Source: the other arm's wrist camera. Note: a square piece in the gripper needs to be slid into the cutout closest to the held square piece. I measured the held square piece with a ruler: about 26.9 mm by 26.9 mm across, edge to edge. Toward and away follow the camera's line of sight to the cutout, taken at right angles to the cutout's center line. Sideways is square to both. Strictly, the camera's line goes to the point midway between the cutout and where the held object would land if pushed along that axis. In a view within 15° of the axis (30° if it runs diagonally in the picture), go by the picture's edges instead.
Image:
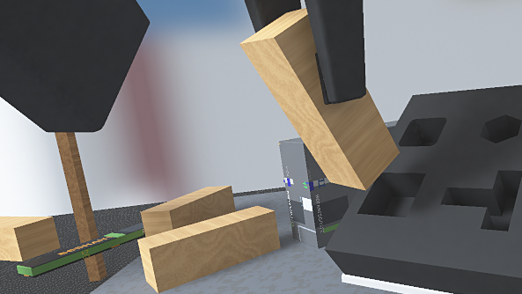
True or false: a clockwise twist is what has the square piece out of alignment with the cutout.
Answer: True
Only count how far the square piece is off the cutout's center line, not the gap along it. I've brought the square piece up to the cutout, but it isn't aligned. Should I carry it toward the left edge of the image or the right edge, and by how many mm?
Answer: The right edge, 6 mm
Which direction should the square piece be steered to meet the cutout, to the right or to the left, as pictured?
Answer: It should be steered to the right.
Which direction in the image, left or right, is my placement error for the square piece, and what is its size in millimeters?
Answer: Left, 6 mm
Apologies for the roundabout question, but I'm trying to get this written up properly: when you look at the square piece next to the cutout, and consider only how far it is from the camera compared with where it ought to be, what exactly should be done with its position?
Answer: Move it farther from the camera
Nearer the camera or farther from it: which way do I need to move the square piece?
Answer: Farther from it.
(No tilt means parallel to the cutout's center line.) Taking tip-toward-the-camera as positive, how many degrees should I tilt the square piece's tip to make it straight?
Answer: -5.0 degrees
